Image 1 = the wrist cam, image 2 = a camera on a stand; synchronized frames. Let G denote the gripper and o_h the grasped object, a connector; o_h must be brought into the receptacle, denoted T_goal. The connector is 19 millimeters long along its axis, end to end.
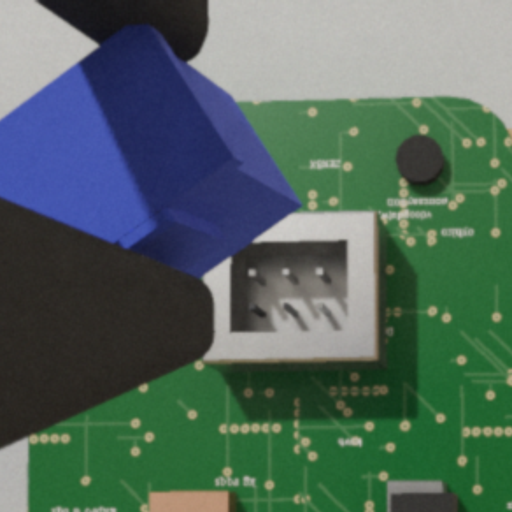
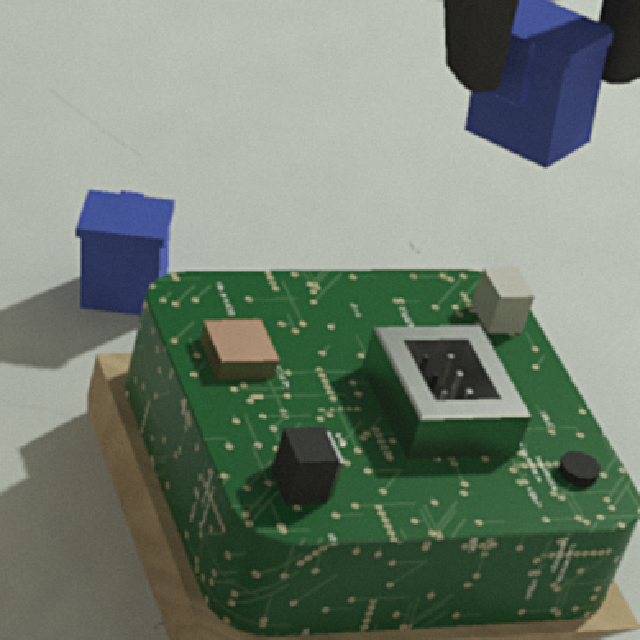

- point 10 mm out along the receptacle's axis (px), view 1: (269, 267)
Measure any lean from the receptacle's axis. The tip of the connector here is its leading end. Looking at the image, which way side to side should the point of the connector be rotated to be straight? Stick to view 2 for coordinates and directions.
Left
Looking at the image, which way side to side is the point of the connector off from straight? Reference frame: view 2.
Right
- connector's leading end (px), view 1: (199, 200)
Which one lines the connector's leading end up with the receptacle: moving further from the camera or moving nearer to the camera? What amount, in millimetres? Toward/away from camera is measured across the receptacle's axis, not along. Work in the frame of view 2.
3.7 mm further
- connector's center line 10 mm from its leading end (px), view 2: (537, 76)
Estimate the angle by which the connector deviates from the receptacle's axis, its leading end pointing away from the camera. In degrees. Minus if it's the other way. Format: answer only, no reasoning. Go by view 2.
-1
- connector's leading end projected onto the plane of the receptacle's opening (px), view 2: (443, 381)
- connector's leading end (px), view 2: (526, 137)
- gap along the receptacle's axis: 45.6 mm
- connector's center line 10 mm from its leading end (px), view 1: (148, 177)
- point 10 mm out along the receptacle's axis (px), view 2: (469, 319)
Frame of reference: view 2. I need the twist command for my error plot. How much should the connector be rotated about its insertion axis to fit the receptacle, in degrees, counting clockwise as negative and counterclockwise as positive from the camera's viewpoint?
-32°
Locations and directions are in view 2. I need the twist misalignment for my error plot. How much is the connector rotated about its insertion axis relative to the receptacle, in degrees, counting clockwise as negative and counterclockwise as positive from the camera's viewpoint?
32°
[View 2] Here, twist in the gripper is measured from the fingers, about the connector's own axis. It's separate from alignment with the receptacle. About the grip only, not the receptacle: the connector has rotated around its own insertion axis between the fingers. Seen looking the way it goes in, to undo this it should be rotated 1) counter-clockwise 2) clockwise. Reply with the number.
2
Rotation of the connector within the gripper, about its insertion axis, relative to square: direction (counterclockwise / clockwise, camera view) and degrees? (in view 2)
counterclockwise, 32°
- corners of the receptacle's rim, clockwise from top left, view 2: (402, 339), (468, 338), (502, 399), (434, 401)
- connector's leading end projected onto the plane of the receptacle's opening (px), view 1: (311, 306)
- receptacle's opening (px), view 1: (288, 286)
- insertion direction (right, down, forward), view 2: [-0.18, 0.79, 0.58]
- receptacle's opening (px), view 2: (452, 369)
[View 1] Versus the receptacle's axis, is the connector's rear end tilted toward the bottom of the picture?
yes
